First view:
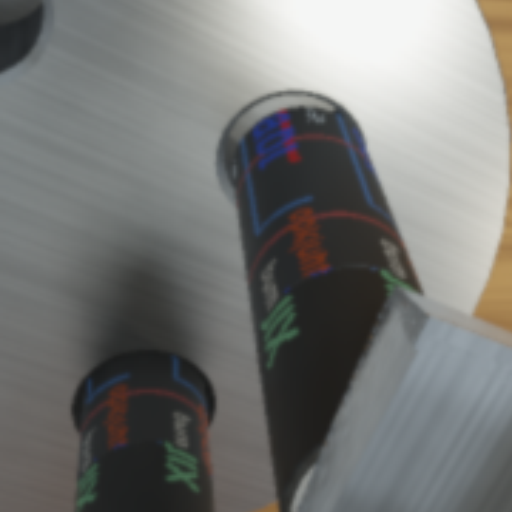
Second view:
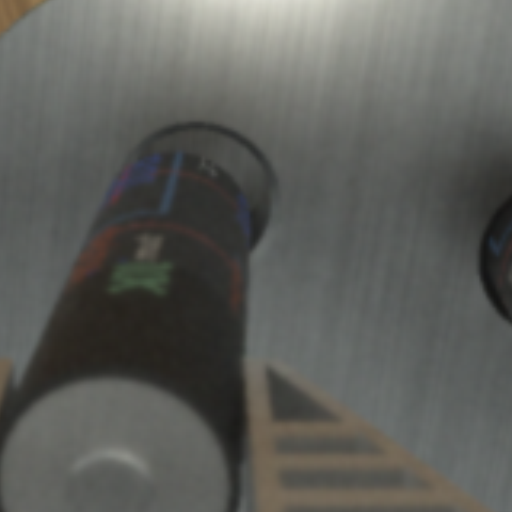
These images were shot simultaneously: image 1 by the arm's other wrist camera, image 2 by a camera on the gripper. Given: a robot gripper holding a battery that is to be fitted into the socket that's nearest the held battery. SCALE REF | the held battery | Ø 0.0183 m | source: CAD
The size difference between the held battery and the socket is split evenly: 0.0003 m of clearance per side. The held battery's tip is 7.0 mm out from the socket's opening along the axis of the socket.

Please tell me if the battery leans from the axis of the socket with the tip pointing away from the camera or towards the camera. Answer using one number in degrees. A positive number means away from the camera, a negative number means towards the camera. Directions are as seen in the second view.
-1
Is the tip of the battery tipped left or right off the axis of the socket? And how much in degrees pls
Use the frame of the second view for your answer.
0 deg
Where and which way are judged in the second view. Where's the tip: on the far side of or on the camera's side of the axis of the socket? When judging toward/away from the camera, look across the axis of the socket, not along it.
far side
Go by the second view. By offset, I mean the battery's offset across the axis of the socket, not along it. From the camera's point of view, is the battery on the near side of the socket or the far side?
The far side.
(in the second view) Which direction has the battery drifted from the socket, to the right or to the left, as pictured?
It has drifted to the left.
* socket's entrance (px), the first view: (292, 160)
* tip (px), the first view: (301, 168)
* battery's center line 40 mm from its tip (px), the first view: (345, 336)
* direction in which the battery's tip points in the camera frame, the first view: [-0.21, -0.46, 0.86]
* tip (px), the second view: (175, 224)
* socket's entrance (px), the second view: (196, 205)
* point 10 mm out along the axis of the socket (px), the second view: (192, 227)
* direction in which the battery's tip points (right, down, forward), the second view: [0.06, -0.24, 0.97]
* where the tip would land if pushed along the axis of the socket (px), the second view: (179, 209)
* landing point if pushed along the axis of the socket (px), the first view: (294, 146)
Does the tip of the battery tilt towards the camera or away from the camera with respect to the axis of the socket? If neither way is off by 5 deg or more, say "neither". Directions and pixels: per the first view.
neither
